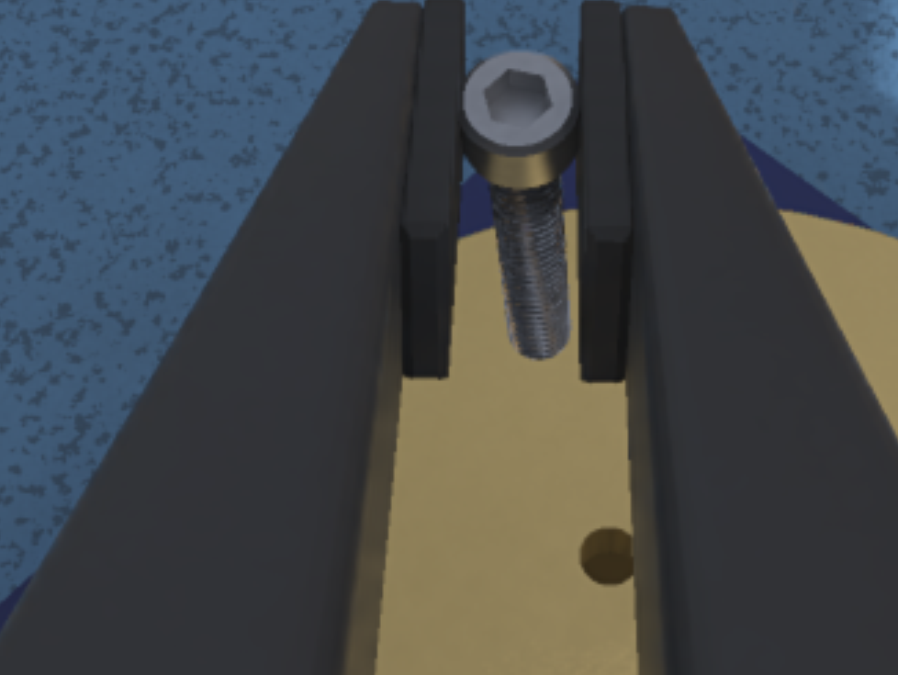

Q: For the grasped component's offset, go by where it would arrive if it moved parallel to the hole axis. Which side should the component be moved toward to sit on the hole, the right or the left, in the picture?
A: right
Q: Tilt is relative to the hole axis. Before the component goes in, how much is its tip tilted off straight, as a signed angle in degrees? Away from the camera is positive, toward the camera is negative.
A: +5°
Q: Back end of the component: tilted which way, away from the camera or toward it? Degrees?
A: Toward the camera, 5°
